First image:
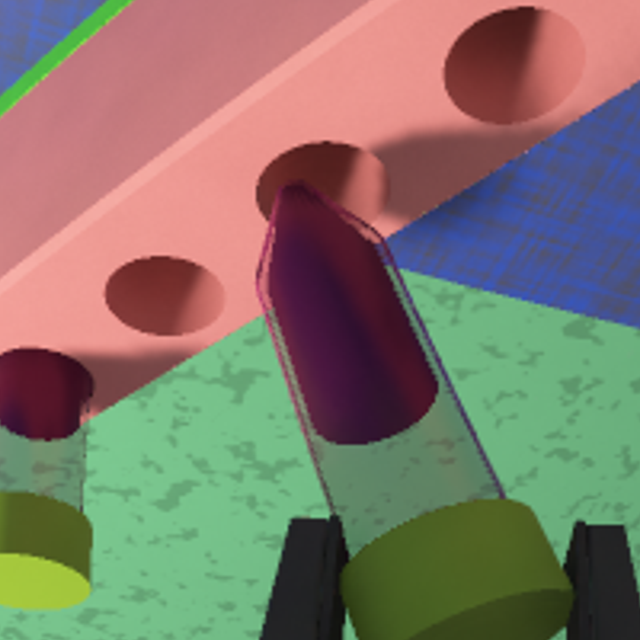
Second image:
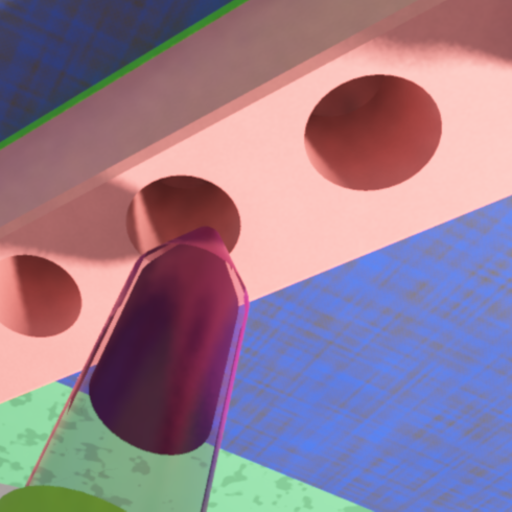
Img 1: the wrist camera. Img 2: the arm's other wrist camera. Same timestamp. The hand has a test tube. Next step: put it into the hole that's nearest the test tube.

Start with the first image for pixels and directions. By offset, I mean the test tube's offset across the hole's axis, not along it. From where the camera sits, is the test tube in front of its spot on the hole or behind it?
in front
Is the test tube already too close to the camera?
Yes
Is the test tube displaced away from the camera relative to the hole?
No
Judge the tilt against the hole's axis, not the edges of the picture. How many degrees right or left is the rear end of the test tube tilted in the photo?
11° right.
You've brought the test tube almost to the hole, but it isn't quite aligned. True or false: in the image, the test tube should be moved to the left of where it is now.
False
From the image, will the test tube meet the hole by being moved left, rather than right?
No
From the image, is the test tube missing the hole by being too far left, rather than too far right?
Yes
